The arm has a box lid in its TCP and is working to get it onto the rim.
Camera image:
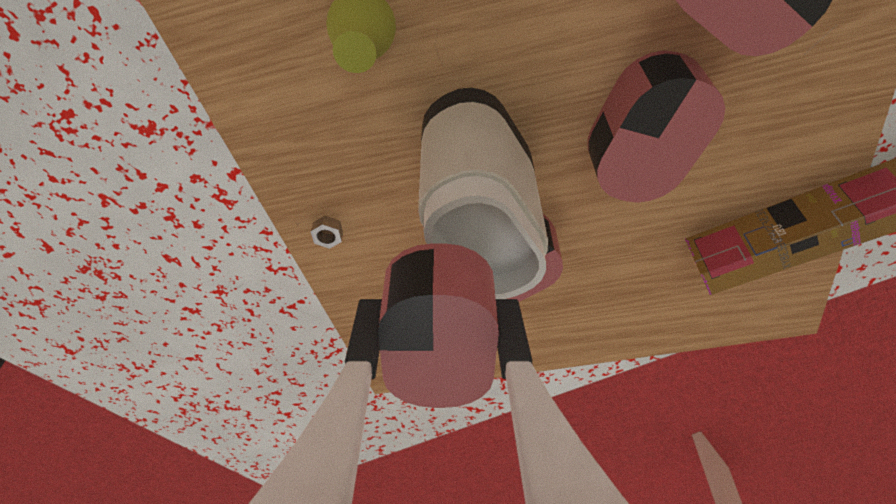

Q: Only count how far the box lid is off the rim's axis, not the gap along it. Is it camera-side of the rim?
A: No.
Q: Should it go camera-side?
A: Yes.
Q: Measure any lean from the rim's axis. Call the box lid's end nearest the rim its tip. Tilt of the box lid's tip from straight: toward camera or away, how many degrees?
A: Away, 2.3°
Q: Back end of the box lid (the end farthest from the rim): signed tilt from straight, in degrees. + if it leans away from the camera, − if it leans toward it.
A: -2.3°
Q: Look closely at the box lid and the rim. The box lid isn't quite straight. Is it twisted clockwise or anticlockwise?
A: clockwise
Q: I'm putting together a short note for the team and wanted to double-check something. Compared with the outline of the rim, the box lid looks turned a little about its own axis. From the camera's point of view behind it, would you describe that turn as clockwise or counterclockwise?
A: Clockwise
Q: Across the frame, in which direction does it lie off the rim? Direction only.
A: left
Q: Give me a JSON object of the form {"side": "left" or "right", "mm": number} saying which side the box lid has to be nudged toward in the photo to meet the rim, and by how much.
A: {"side": "right", "mm": 16.3}
